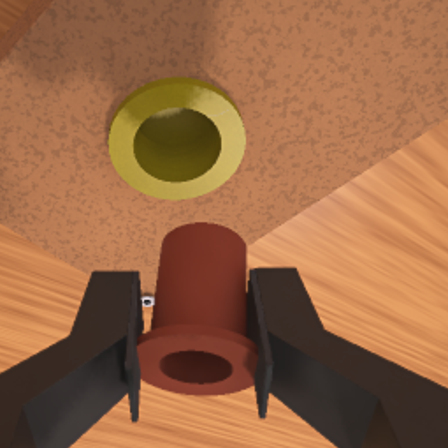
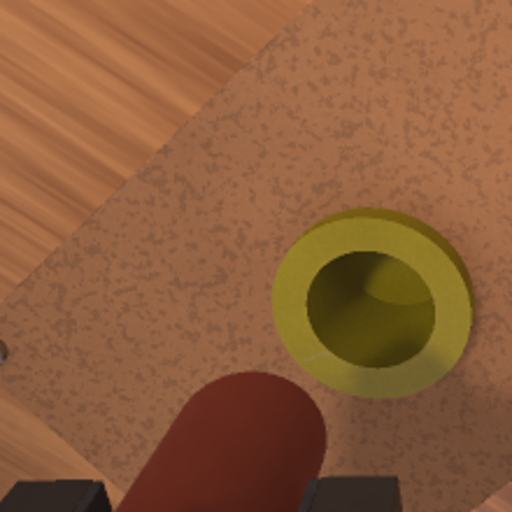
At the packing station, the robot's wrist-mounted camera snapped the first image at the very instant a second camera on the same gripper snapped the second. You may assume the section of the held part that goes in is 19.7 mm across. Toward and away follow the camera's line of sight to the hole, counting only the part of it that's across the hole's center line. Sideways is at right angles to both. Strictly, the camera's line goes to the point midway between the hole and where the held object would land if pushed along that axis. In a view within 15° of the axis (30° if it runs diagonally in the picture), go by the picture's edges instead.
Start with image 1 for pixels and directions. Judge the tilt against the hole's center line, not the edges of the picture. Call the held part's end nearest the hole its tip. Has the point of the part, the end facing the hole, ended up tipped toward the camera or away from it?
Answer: Toward the camera

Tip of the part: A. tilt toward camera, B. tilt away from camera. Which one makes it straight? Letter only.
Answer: B

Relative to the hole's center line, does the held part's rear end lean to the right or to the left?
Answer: left

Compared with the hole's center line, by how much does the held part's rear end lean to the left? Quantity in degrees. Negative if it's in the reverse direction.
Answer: 8

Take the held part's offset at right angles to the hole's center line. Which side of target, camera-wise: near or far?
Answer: Far.

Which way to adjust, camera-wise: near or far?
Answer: Near.

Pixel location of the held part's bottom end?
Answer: (204, 250)

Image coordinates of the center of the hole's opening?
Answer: (177, 147)

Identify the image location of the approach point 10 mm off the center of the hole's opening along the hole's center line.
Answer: (179, 170)

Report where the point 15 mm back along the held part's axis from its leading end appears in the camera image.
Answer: (200, 306)

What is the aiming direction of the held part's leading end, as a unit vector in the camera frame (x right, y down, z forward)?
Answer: [0.08, -0.79, 0.61]

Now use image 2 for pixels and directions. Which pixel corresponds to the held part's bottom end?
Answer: (249, 443)

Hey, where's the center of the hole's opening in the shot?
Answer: (370, 310)

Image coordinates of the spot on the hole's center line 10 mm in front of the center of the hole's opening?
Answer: (349, 351)

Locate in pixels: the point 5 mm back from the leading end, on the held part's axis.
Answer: (234, 474)

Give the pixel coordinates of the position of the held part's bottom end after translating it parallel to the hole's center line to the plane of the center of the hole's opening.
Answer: (345, 282)

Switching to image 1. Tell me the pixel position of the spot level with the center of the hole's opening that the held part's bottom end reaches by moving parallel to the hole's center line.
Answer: (193, 163)

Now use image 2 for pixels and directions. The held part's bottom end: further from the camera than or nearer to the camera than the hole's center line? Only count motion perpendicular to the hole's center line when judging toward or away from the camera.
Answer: nearer

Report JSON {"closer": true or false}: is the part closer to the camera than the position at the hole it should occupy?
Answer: {"closer": true}
